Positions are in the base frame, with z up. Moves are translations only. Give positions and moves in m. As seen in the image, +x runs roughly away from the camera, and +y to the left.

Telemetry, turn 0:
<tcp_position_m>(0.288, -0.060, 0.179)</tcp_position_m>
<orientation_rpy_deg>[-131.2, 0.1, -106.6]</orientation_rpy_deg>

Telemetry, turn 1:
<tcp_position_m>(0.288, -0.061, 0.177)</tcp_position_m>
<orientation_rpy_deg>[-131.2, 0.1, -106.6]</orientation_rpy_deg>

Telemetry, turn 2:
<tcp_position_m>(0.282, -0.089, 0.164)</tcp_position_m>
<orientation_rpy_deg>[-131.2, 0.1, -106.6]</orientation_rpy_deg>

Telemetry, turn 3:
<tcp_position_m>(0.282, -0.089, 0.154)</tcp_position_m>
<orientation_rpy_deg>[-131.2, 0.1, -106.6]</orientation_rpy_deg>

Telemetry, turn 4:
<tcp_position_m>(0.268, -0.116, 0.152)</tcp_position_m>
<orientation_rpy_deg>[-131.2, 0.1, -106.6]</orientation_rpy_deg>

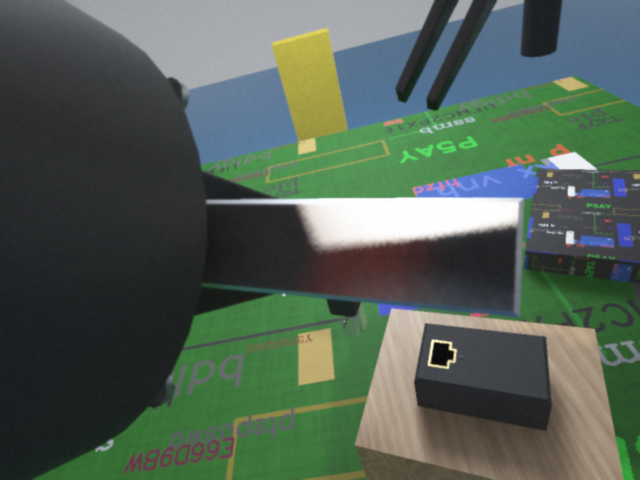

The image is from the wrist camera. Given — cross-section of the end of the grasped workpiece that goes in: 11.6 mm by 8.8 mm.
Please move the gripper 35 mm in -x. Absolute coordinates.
(0.233, -0.116, 0.152)
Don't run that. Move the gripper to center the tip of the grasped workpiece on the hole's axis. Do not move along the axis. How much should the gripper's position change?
(-0.011, -0.035, 0.000)
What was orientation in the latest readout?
[-131.2, 0.1, -106.6]
